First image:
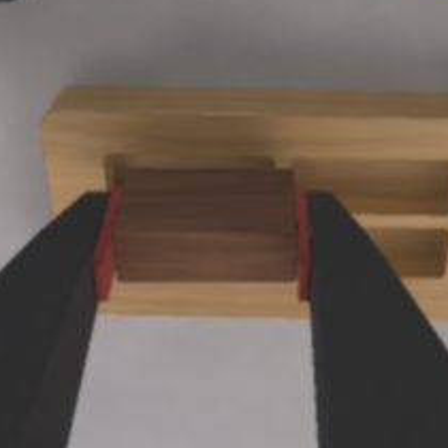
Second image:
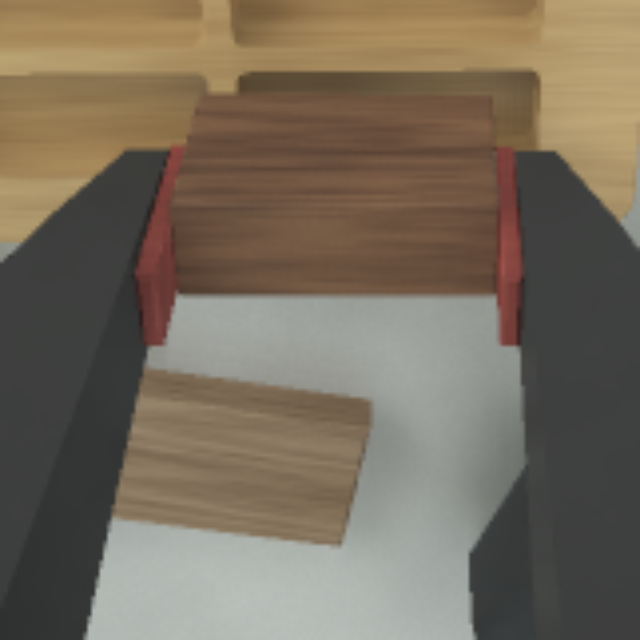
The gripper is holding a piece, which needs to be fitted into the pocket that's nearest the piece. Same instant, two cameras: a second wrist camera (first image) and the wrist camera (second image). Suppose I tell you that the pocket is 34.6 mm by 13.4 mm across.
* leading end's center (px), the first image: [212, 192]
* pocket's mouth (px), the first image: [190, 183]
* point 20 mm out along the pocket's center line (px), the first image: [178, 238]
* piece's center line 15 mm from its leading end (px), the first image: [208, 234]
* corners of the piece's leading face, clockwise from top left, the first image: [128, 167], [294, 168], [292, 217], [132, 216]
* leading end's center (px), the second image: [347, 138]
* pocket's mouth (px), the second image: [389, 122]
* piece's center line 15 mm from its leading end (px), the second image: [340, 210]
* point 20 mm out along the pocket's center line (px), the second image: [390, 217]
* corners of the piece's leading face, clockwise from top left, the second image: [197, 92], [493, 94], [490, 181], [206, 180]
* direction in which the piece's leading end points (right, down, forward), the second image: [-0.03, -0.54, 0.84]
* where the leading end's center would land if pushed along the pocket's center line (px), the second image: [348, 123]
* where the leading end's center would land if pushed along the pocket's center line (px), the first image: [213, 184]

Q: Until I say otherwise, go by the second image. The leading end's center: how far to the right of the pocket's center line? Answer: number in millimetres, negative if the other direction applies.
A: -4.8

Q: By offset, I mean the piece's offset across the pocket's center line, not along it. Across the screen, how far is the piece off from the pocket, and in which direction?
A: 4.8 mm to the left

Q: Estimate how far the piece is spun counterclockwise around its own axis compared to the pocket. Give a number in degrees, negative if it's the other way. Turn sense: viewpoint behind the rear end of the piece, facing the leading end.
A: 0

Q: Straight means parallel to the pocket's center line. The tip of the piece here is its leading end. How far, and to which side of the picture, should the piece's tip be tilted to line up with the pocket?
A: 2° to the left

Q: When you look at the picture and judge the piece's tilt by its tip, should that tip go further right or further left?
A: The tip should go further left.
